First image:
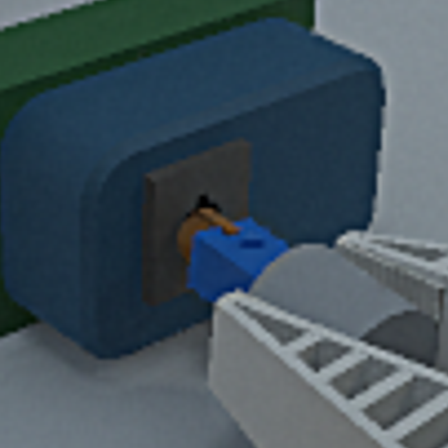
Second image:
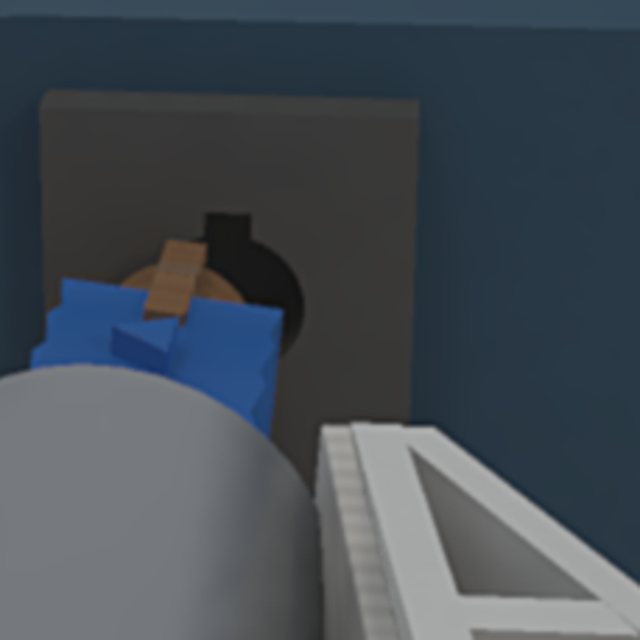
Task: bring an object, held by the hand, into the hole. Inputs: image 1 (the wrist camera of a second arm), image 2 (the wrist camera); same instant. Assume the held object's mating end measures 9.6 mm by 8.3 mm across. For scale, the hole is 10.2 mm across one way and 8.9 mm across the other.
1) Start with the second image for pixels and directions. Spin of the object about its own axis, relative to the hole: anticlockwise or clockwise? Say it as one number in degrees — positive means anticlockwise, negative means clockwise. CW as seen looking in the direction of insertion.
-5

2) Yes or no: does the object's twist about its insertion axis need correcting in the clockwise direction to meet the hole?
No

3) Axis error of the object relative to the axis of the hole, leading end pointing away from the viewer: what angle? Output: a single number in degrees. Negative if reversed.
-3

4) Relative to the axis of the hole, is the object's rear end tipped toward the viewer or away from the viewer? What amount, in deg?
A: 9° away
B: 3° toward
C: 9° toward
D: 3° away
D

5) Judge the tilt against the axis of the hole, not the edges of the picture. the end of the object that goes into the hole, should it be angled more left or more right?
left

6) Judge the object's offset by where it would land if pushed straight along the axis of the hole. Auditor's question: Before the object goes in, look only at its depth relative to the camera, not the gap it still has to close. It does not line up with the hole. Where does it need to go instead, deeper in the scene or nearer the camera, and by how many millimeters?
Nearer the camera, 0.7 mm
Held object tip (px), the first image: (192, 232)
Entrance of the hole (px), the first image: (201, 225)
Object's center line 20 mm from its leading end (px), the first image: (269, 289)
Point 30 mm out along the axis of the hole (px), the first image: (330, 300)
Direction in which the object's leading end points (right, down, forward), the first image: [-0.60, -0.48, 0.63]
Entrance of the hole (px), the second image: (226, 306)
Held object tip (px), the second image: (184, 312)
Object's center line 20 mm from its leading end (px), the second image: (125, 503)
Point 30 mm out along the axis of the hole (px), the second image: (182, 595)
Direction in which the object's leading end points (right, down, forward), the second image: [0.19, -0.36, 0.91]
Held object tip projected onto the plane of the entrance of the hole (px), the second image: (185, 309)
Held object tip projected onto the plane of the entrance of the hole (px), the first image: (191, 231)

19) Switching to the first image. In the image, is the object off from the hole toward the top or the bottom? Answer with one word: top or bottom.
bottom

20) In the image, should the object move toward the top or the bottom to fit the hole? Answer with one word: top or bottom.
top

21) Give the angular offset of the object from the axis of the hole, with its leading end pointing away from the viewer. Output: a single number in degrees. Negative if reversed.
1

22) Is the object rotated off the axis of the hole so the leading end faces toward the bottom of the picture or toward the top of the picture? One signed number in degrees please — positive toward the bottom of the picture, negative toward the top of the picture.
-4

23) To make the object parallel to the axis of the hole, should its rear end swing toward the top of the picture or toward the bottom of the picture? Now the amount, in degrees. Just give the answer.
4° up
